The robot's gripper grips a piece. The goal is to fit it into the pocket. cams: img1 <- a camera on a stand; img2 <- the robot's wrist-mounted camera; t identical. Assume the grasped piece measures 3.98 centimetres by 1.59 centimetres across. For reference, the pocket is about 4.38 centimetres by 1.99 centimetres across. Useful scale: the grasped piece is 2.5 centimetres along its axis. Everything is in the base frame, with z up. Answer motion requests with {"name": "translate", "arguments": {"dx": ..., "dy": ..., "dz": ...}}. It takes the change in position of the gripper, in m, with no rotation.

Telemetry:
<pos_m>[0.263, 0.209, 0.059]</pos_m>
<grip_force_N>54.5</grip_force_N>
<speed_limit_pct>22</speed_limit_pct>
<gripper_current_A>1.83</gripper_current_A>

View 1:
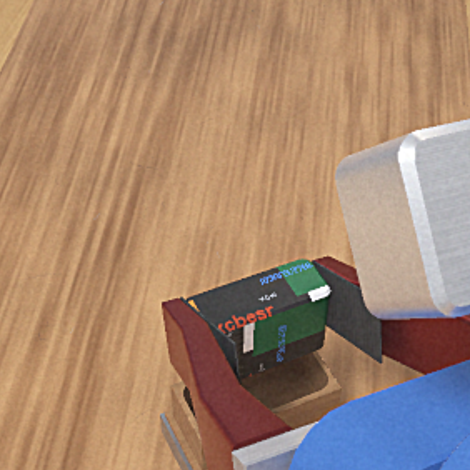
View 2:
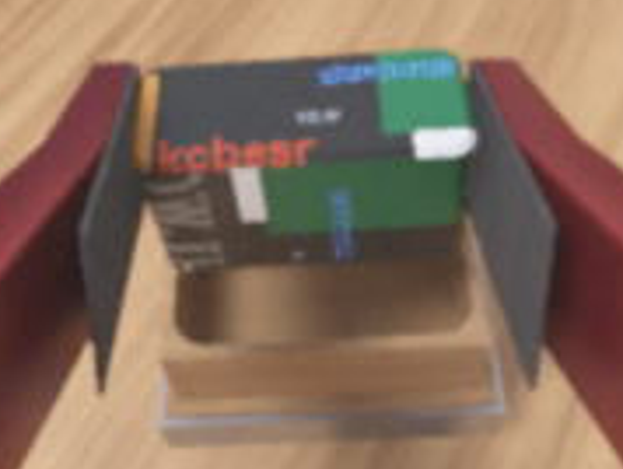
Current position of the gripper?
[0.263, 0.209, 0.059]
